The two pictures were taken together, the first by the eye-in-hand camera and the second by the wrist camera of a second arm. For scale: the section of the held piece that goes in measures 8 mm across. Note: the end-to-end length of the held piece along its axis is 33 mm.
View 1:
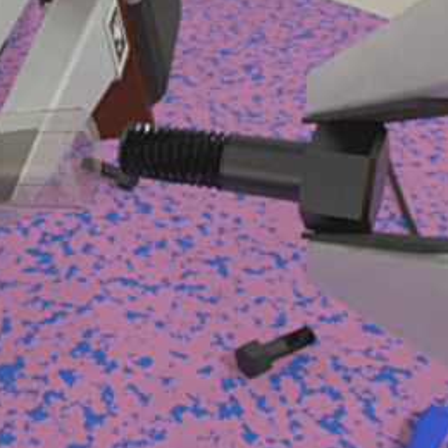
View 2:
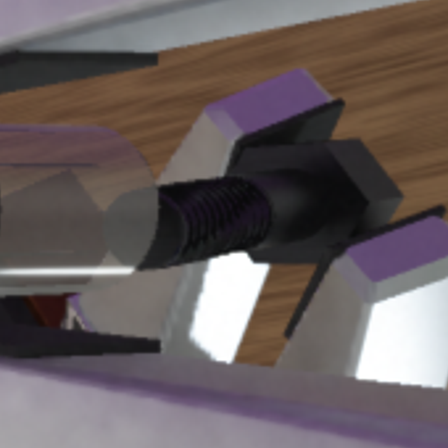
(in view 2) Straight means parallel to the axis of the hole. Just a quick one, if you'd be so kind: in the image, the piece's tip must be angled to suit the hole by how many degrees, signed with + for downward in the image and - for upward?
-5°
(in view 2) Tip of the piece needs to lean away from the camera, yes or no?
Yes
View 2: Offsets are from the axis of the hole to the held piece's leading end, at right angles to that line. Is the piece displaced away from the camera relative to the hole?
Yes
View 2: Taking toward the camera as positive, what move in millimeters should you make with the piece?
0.7 mm
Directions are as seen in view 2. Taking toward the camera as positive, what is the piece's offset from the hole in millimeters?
-0.7 mm
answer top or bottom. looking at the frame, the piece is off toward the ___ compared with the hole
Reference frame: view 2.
bottom
